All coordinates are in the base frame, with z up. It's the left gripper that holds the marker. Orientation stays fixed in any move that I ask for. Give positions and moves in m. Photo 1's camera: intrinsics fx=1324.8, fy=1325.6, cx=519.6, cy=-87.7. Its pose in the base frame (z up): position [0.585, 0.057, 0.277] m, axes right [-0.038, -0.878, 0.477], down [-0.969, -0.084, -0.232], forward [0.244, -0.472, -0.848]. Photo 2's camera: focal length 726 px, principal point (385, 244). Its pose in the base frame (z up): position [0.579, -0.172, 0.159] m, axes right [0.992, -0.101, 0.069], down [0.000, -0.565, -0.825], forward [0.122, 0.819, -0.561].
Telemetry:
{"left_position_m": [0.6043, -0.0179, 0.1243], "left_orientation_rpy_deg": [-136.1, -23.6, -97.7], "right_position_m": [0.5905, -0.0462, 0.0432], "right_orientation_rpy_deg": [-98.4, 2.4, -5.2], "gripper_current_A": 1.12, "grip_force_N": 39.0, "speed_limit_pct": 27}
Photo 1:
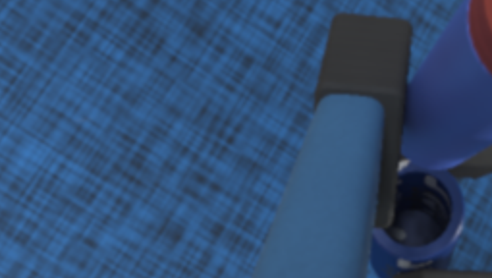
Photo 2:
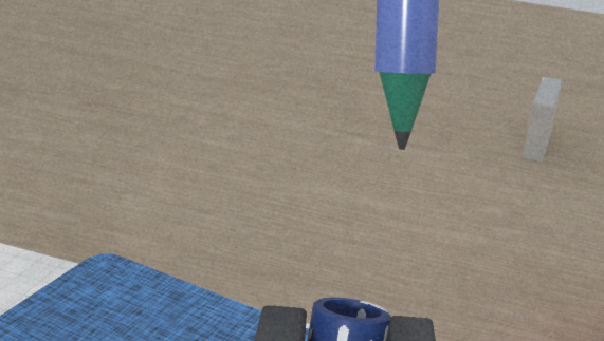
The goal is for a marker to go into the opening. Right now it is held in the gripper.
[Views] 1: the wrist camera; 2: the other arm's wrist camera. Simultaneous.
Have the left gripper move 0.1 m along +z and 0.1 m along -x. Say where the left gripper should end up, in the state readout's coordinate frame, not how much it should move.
[0.5043, -0.0179, 0.2243]
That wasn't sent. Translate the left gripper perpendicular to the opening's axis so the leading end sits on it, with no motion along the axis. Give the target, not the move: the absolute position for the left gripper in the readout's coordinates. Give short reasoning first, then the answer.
Now at [0.6043, -0.0179, 0.1243]
Move by [-0.0046, 0.0011, 0.0003]
x: 0.6043 - 0.0046 = 0.5997
y: -0.0179 + 0.0011 = -0.0168
z: 0.1243 + 0.0003 = 0.1246
Answer: [0.5997, -0.0168, 0.1246]
